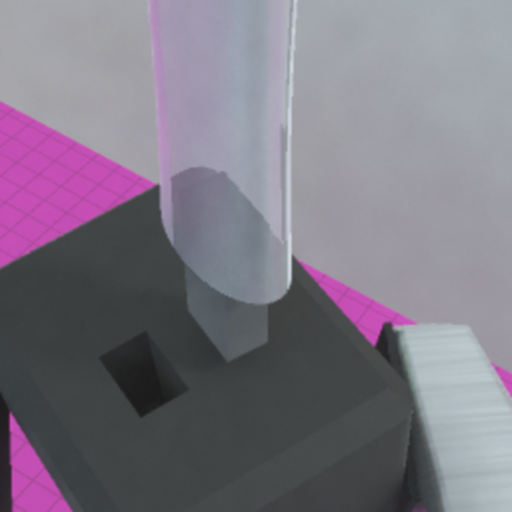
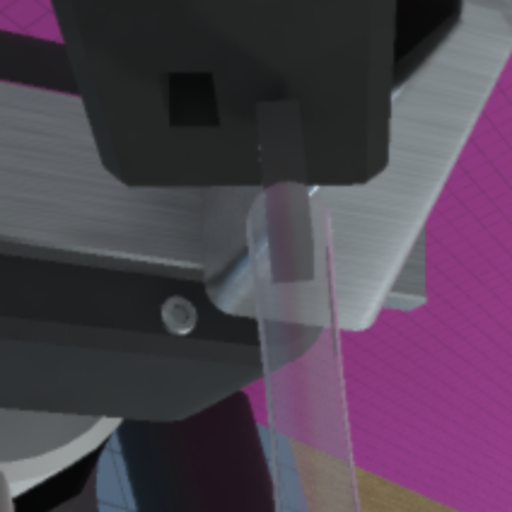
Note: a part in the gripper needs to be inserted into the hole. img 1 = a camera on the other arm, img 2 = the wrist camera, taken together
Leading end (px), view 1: [227, 327]
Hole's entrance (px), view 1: [143, 373]
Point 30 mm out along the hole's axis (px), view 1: [56, 69]
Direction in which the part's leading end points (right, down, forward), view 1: [0.03, 0.53, 0.85]
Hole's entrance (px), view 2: [189, 100]
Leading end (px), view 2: [278, 123]
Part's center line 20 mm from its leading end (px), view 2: [300, 339]
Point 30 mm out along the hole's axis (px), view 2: [187, 435]
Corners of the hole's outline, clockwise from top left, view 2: [157, 73], [212, 72], [220, 126], [169, 127]
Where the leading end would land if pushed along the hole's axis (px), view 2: [277, 108]
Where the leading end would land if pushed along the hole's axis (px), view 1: [228, 338]

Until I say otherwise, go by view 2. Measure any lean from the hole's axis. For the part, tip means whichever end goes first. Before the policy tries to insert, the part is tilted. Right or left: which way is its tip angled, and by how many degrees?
Left, 5 degrees

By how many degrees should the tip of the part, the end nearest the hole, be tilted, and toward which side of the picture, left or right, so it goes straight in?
5° to the right

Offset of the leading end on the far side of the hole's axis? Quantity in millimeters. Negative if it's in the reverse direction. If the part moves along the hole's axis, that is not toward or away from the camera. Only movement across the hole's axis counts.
0.4
